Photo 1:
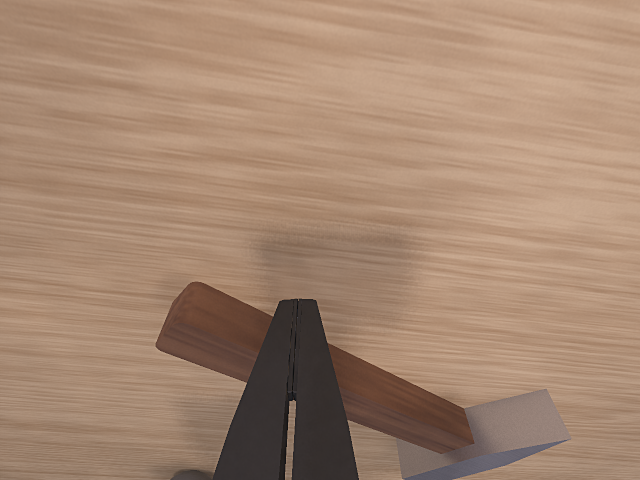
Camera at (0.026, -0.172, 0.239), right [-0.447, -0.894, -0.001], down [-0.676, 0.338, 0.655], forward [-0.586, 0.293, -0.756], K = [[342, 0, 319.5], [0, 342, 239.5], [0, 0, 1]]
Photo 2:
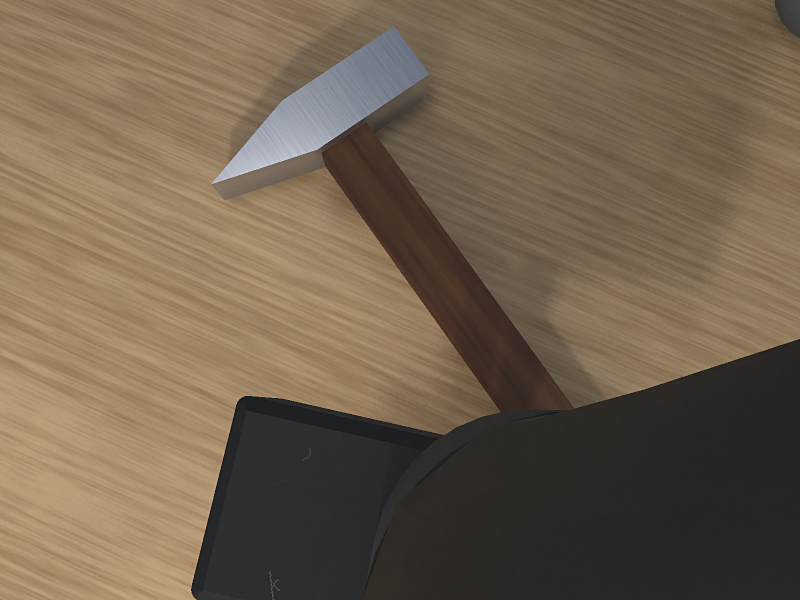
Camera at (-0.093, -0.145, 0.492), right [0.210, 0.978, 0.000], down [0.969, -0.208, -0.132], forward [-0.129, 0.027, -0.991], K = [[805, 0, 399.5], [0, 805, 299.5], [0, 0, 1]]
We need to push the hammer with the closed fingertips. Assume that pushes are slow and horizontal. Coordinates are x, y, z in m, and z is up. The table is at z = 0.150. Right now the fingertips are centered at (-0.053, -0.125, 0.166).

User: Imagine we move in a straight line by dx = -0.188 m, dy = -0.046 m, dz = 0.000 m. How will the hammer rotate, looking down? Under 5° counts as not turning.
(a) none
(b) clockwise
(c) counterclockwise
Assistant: b

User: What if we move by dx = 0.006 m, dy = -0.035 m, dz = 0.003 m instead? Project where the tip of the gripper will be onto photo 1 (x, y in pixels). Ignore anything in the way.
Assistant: (391, 265)

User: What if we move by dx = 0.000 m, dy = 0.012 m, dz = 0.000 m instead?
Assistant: (268, 312)
